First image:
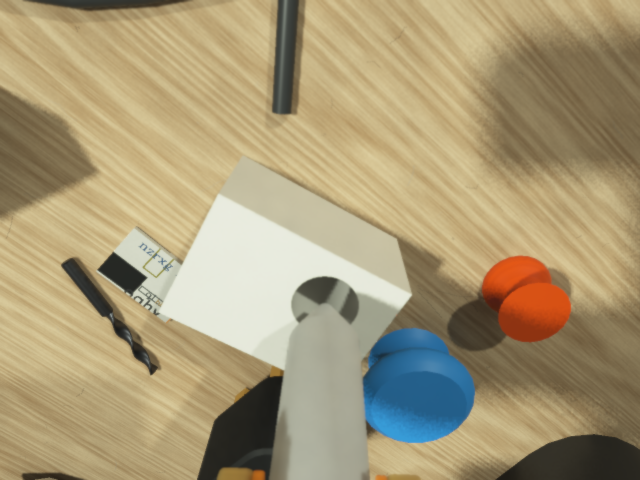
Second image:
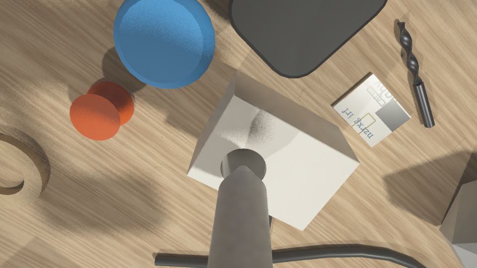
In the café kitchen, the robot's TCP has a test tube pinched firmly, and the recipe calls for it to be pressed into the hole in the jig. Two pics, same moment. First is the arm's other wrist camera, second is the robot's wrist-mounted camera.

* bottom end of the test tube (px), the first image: (325, 310)
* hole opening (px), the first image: (324, 305)
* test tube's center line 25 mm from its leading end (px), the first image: (323, 369)
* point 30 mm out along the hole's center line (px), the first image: (322, 377)
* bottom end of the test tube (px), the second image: (243, 170)
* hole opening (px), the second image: (243, 168)
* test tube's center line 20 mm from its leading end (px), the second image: (242, 199)
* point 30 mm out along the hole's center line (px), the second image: (241, 215)
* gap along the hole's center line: 1.5 mm
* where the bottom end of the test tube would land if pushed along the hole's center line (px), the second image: (243, 168)
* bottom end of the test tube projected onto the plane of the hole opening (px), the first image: (325, 307)
